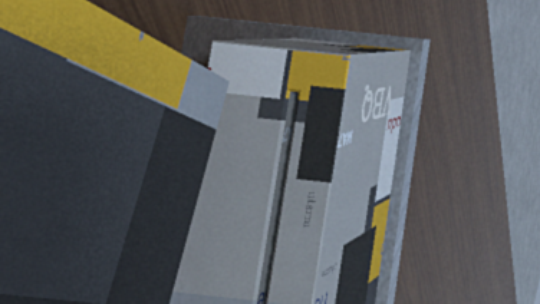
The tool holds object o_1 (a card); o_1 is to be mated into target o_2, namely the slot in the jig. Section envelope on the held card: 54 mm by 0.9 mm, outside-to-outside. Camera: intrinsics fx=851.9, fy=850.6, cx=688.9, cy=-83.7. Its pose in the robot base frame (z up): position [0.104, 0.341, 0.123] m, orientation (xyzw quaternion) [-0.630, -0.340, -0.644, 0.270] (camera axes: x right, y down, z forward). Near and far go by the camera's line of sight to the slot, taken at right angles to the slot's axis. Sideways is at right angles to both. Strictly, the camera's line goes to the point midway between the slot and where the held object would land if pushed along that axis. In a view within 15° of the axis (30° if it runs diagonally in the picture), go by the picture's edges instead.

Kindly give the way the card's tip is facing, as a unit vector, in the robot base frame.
[0.91, 0.40, 0.07]
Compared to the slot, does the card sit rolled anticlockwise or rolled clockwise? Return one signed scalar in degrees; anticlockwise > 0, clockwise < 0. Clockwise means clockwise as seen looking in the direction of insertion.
5.7
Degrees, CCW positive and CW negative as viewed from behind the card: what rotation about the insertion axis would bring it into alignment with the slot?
-5.7°
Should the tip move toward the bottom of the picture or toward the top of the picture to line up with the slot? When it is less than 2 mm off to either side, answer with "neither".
Down
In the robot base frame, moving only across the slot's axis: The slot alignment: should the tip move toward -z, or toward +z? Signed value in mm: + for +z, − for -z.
4.2
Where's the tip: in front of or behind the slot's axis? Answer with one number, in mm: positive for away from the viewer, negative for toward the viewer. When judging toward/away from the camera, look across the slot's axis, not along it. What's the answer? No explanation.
1.5
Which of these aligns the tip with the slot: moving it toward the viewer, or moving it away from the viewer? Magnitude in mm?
Toward, 1.5 mm
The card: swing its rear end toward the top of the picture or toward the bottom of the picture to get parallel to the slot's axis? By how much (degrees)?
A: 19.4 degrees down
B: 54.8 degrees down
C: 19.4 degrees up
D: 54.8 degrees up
A
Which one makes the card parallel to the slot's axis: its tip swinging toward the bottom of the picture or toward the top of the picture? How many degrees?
Up, 19.4 degrees
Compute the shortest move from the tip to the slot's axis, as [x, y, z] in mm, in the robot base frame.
[3.0, -3.1, 4.2]
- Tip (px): (185, 238)
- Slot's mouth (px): (270, 236)
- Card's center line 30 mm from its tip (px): (60, 209)
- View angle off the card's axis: 32.3 degrees
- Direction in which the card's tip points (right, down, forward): [0.04, 0.47, 0.88]
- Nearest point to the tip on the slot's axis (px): (205, 268)
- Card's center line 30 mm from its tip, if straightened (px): (49, 294)
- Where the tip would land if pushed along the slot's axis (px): (252, 211)
